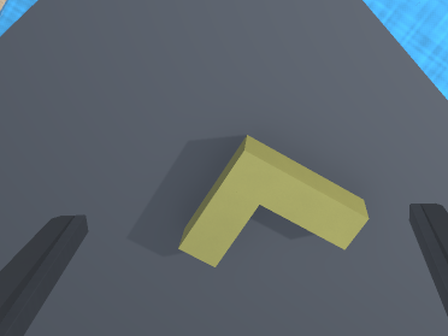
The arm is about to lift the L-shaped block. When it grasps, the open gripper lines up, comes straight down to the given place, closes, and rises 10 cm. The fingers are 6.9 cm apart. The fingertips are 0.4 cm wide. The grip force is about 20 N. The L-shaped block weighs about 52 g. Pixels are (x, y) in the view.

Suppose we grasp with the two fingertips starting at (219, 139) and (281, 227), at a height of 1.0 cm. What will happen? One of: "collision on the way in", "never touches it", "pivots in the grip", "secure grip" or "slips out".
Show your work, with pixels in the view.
Way in: clear.
The fingers overlap it by 0.6 cm from their tips.
Width at the pads: 3.3 cm
Once gripped, the pads press on it about 25° from head-on.
Weight: about 52 g
Center of mass: (267, 201), 1.6 cm horizontally from the middle of where it's gripped
The pads can hold that.
Answer: secure grip
